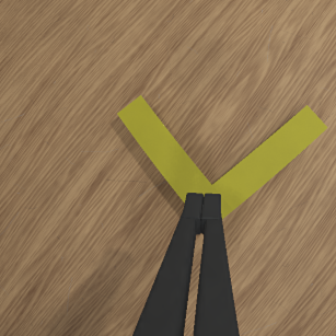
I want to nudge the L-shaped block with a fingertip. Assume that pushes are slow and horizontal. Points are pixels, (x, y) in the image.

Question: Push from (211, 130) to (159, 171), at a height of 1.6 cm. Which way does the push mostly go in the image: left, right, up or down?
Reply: left

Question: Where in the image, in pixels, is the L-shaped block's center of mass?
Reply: (217, 160)

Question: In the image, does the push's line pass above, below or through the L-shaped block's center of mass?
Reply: Above it

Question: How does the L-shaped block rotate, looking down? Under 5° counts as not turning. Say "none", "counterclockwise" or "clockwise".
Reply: counterclockwise
